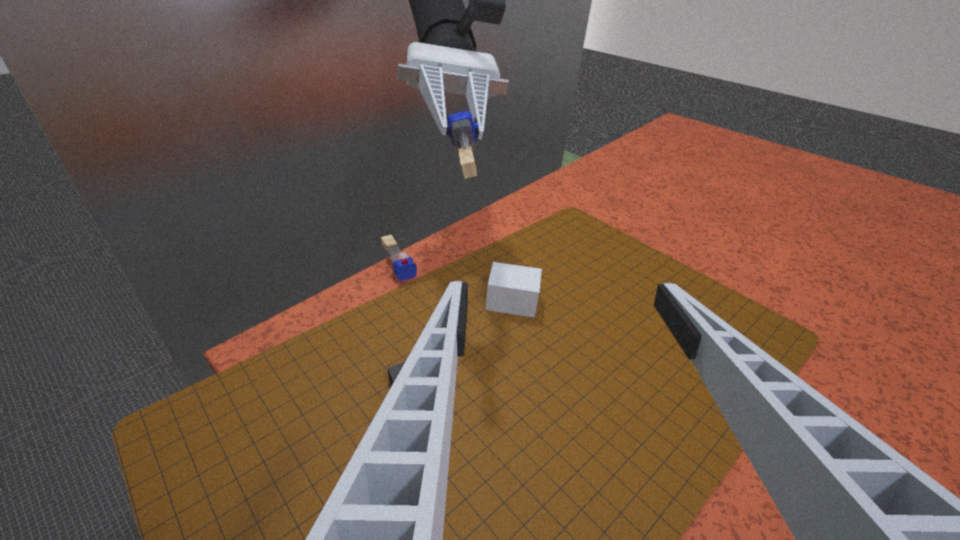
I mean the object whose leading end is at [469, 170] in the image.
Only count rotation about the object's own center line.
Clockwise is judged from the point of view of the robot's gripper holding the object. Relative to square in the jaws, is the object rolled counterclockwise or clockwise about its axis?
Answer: Clockwise
